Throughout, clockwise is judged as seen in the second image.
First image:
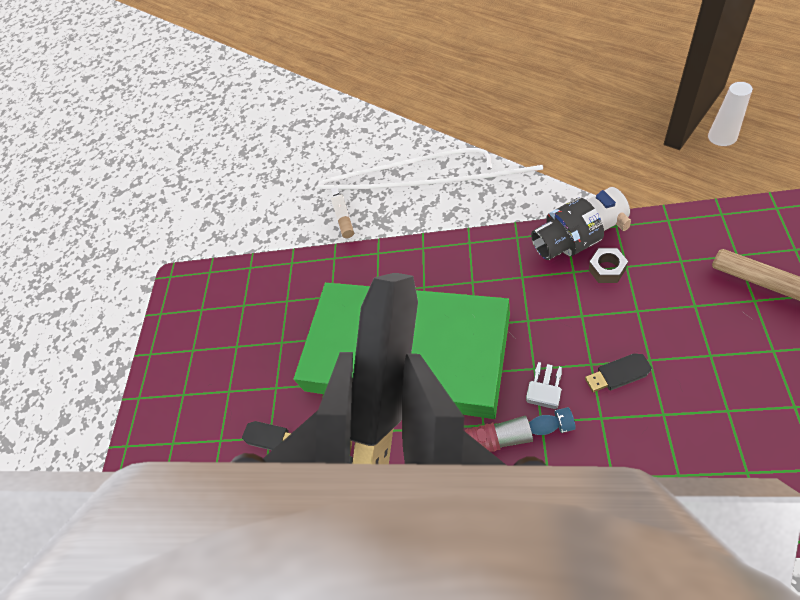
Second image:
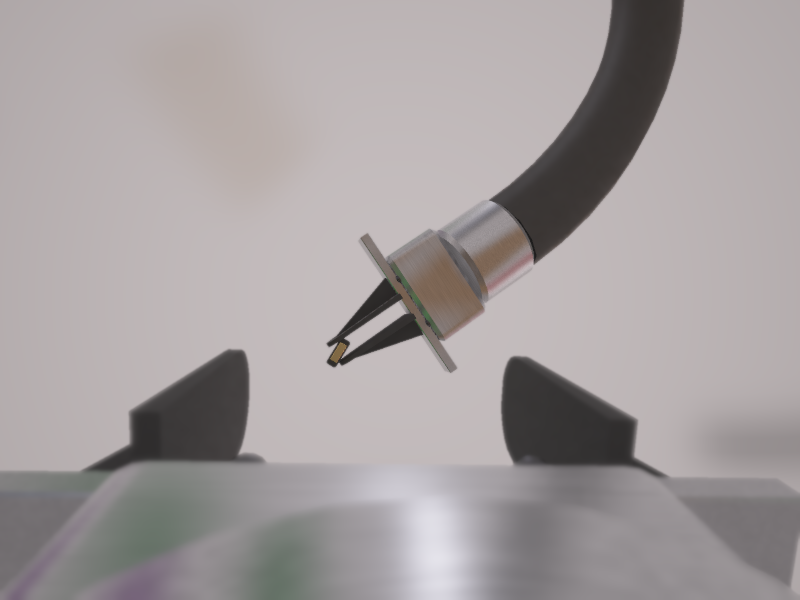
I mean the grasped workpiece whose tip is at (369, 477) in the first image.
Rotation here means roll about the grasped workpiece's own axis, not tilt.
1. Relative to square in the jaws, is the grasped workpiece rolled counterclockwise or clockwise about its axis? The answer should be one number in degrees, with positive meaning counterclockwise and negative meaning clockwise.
24
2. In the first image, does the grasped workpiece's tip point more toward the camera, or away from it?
away
